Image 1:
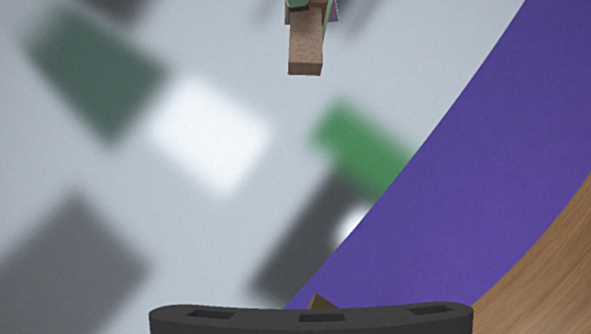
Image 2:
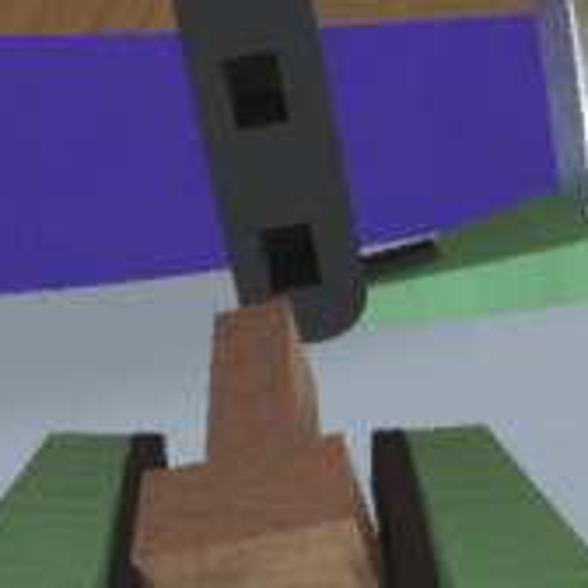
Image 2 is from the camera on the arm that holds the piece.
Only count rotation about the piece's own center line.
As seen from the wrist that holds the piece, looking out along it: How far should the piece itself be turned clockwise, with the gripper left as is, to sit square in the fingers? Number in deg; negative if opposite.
15

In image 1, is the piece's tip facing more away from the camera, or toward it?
toward

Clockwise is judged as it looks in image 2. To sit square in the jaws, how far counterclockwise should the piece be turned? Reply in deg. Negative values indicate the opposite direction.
-15

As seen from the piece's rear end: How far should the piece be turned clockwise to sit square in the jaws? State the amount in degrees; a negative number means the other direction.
15
